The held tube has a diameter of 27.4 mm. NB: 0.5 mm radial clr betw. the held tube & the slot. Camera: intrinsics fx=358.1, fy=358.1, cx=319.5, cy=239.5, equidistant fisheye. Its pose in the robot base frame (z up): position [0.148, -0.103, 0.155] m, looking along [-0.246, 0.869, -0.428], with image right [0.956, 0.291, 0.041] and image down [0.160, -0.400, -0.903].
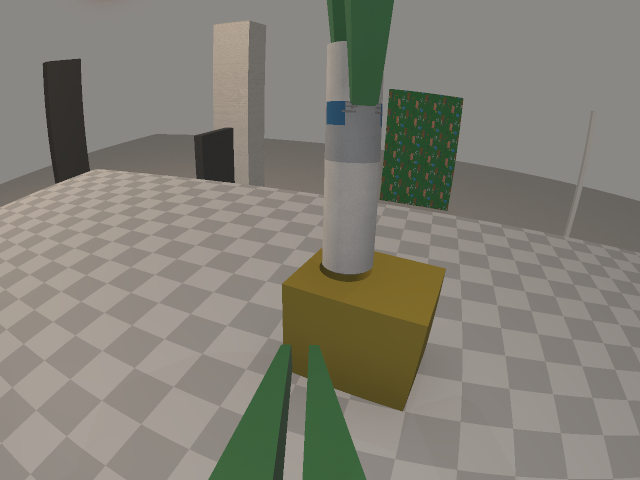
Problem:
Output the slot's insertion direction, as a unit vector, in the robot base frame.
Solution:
[0.00, 0.00, -1.00]

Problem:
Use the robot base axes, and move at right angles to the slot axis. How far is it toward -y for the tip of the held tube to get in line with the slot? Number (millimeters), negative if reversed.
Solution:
1.0

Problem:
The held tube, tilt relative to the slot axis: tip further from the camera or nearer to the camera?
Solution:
nearer

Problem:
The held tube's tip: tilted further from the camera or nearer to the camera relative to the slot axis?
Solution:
nearer

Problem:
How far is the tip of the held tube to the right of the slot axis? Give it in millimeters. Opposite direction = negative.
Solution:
0.8

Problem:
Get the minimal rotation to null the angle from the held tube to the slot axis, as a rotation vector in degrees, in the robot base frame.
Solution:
[5, 3, 0]

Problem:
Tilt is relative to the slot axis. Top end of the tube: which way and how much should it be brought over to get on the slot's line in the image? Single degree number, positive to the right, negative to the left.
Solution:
2°

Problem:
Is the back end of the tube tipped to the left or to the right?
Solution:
left
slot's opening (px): (345, 267)
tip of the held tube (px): (347, 264)
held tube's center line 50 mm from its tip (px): (351, 172)
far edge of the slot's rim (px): (346, 255)
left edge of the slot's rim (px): (319, 265)
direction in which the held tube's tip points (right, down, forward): [-0.02, 0.94, 0.34]
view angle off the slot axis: 60°
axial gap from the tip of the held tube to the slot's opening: 1.4 mm
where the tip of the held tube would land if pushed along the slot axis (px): (347, 267)
